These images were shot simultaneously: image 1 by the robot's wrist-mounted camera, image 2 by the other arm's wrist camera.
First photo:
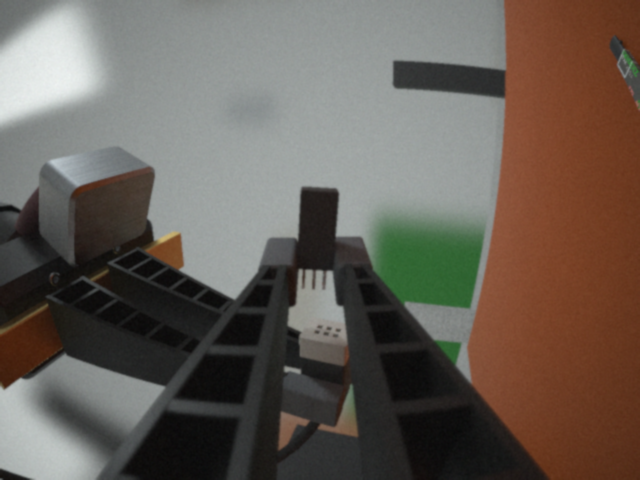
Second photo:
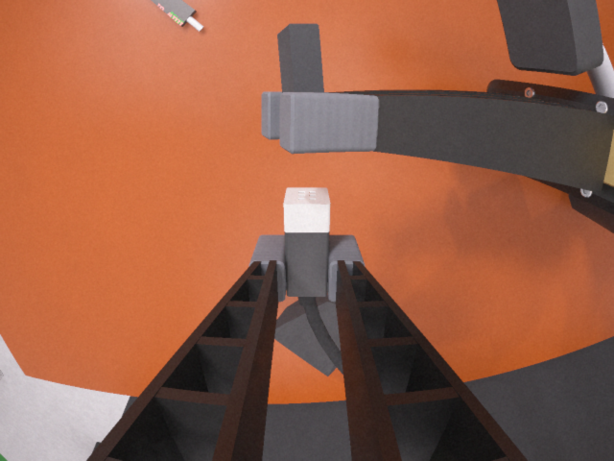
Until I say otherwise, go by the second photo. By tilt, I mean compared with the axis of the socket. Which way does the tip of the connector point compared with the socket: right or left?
Right
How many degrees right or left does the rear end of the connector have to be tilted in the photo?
4° right.
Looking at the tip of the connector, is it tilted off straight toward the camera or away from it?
Toward
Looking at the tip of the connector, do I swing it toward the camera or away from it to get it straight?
Away
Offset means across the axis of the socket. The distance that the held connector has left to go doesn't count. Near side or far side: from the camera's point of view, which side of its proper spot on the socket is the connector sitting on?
Near side
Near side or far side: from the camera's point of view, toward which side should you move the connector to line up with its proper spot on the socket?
Far side
